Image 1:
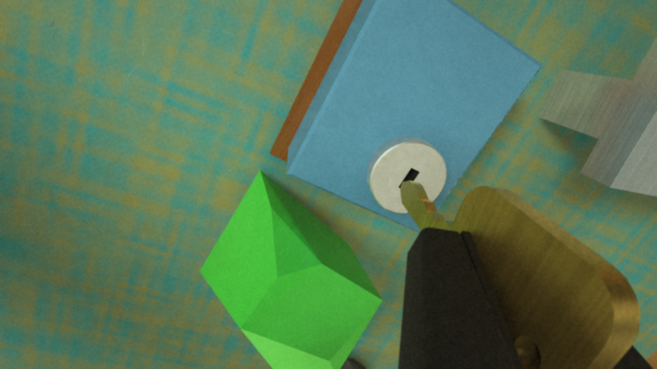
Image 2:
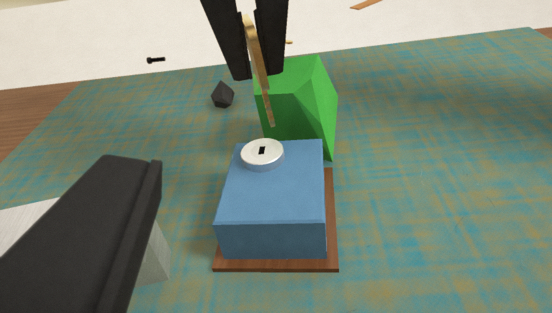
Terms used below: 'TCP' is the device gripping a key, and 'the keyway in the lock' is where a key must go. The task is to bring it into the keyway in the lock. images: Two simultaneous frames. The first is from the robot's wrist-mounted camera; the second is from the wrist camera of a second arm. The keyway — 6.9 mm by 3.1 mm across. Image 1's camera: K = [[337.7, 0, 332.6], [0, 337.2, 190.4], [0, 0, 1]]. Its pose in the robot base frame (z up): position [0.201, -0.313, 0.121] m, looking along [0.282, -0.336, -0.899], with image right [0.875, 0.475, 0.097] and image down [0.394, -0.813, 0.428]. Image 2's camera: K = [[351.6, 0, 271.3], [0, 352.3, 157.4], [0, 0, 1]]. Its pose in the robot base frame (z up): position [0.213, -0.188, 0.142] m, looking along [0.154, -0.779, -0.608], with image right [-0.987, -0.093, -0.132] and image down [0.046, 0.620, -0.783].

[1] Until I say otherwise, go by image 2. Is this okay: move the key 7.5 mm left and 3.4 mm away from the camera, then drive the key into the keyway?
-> No. Swing the key's tail end 4 degrees right, pivoting on its tip. Roll it 17 degrees clockwise, as seen from its tail end. Then make that move, and guide it straight in.
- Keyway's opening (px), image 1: [408, 179]
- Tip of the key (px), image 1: [405, 186]
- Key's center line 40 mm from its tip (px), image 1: [510, 318]
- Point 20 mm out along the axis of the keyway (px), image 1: [434, 213]
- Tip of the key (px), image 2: [272, 125]
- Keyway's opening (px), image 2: [261, 150]
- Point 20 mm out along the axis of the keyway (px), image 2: [255, 117]
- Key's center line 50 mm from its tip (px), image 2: [247, 21]
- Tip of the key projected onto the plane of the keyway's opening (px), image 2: [276, 151]
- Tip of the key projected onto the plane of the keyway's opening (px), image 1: [389, 162]

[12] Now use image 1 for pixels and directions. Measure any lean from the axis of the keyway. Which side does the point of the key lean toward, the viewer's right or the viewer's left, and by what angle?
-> The viewer's left, 4°

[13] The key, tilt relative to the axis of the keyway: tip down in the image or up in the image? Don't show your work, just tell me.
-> Up

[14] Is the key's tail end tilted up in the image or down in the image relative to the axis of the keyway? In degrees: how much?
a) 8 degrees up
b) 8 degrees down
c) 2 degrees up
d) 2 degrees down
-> d

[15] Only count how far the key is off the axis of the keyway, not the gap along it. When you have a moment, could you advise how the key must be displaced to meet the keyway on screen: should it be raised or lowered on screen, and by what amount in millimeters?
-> Lowered, 5.5 mm

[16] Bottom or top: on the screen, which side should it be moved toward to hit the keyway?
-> bottom
